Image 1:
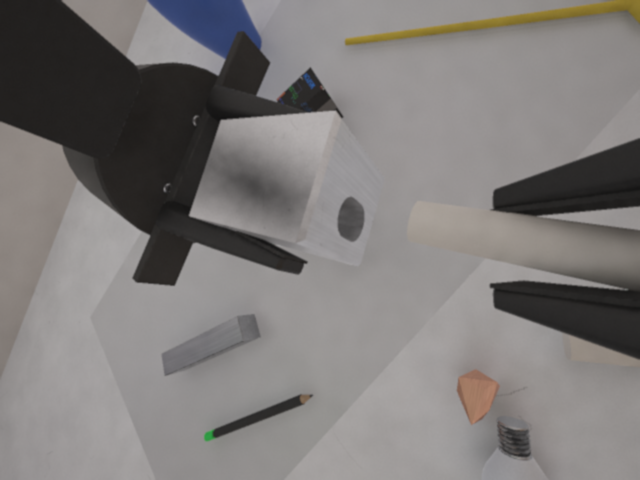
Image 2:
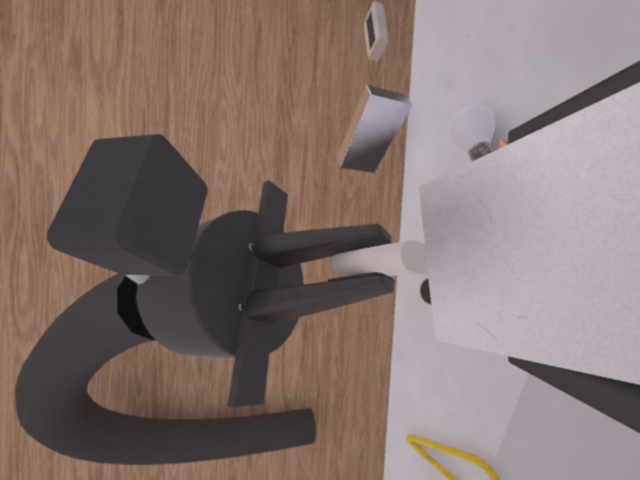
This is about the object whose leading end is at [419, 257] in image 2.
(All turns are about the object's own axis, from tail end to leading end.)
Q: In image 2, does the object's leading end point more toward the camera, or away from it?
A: toward
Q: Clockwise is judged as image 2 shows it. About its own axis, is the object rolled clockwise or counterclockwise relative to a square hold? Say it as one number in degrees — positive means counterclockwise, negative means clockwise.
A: -1
